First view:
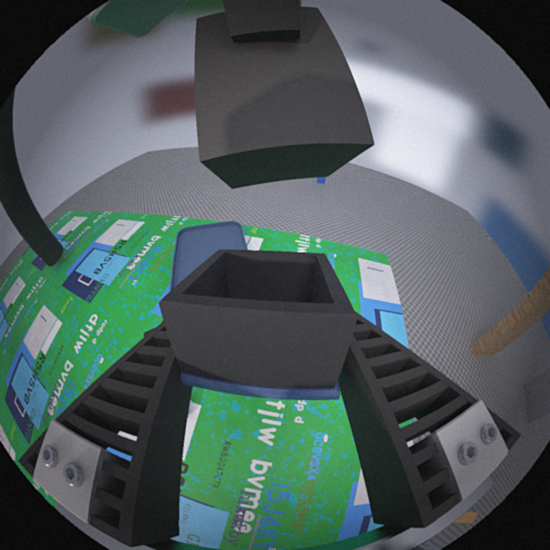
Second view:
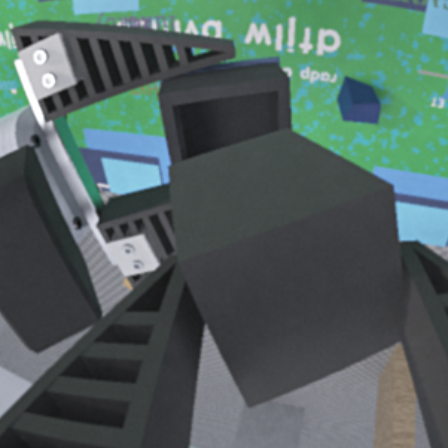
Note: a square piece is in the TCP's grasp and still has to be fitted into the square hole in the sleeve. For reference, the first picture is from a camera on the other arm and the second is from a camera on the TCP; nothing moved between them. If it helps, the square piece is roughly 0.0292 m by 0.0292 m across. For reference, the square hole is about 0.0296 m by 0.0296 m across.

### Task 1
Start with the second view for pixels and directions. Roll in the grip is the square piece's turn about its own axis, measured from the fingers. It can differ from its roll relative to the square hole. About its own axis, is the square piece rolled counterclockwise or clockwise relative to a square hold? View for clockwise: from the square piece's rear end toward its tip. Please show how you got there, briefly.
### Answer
Across its tip, its midline runs from [187, 223] to [300, 184]
Square in the fingers, that would run from [184, 213] to [302, 193]
So it's rolled about 10° counterclockwise
So: Counterclockwise
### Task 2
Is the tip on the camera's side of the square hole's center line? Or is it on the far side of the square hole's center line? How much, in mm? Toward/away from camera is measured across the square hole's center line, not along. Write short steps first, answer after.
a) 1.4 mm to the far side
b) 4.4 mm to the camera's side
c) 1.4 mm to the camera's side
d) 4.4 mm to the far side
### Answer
The second view: tip at [244, 203], square hole at [231, 146]
The first view: tip at [284, 168], square hole at [263, 270]
Let g be the gap along the axis, d the offset away from the second view's camera, and s the offset to the right in the second view
s ≈ 0.2 mm
In the second view it looks 13.9 mm out along the axis: 0.4 g + 0.92 d = 13.9
In the first view it looks 22.8 mm out along the axis: 0.93 g - 0.02 d + 0.36 s = 22.8
Solving: g = 24.5 mm, d = 4.4 mm
So: d
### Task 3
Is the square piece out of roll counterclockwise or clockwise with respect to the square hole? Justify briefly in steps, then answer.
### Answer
Across its tip, its midline runs from [187, 223] to [300, 184]
Matched to the square hole, that would run from [185, 216] to [301, 190]
So it's rolled about 7° counterclockwise
So: Counterclockwise
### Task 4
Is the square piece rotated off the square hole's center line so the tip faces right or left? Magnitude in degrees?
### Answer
Left, 7°
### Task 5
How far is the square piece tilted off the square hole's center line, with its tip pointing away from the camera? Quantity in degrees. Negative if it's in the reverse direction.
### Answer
10
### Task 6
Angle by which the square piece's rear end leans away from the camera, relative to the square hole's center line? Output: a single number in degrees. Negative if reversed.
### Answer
-10
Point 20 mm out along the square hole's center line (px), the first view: [264, 187]
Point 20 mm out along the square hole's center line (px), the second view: [238, 178]
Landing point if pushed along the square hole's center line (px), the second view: [234, 159]
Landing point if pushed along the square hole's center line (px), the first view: [281, 270]
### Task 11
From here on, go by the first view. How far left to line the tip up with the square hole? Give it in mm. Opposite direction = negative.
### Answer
4.5
